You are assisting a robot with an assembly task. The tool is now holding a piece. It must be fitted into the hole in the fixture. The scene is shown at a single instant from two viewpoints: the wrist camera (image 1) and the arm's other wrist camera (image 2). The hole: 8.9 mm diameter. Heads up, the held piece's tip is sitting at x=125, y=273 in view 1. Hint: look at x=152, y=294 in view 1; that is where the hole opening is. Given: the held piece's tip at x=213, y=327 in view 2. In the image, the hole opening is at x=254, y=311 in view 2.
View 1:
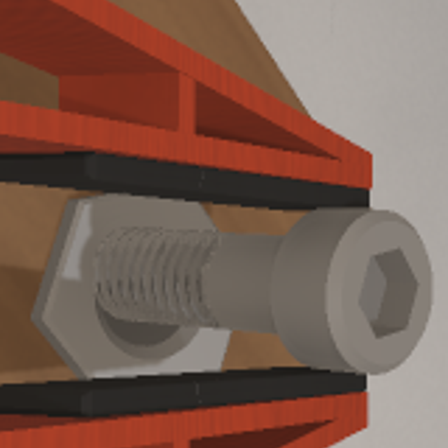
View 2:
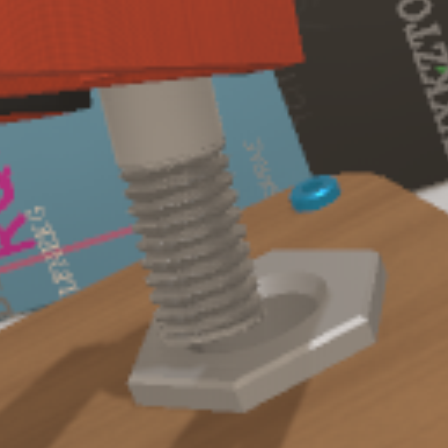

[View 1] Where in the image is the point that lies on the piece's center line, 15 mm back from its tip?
x=257, y=283
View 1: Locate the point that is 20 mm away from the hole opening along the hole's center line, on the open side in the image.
x=293, y=298
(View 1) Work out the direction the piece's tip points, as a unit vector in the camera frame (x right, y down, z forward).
[-0.83, -0.07, 0.56]
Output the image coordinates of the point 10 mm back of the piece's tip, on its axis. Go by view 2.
x=180, y=192
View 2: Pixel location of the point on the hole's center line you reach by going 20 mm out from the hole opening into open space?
x=157, y=61
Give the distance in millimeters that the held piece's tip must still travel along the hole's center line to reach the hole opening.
0.9 mm
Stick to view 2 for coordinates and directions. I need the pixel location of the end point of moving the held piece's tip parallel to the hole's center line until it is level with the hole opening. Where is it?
x=217, y=338
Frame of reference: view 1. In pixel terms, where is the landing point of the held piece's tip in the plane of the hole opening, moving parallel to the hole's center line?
x=120, y=273
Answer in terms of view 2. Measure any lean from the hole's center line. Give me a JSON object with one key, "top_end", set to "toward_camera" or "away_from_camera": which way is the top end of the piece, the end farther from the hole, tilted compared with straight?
{"top_end": "away_from_camera"}
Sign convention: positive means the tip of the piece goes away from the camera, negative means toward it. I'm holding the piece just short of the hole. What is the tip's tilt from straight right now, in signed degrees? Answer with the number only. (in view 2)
-8.8
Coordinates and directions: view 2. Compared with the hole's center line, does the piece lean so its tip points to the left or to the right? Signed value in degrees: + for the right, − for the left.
-7.9
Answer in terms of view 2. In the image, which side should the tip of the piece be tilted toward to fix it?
Right
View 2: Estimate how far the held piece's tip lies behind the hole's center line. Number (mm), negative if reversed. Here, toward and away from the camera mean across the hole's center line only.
-1.9
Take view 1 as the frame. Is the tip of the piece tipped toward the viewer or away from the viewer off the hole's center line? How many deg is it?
11.5° toward
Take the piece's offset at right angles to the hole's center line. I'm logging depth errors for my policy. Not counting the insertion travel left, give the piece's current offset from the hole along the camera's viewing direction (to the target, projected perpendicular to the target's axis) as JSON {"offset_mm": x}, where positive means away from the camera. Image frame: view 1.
{"offset_mm": -3.2}
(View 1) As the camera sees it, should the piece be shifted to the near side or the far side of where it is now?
the far side
